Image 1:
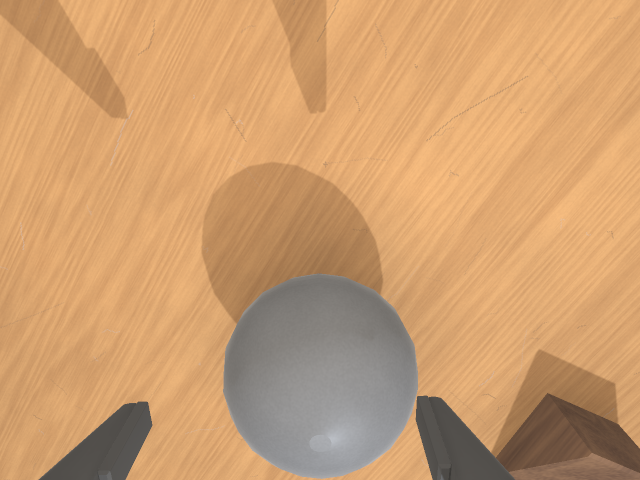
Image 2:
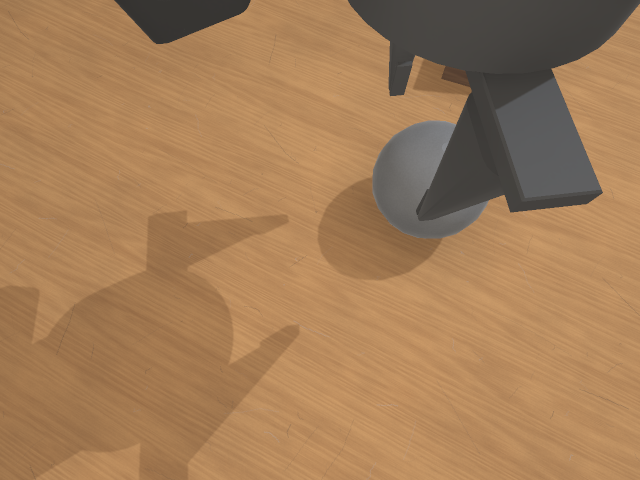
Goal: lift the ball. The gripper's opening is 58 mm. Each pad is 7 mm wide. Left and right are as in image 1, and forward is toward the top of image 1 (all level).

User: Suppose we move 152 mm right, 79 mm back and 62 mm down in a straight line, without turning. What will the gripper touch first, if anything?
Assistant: The ball
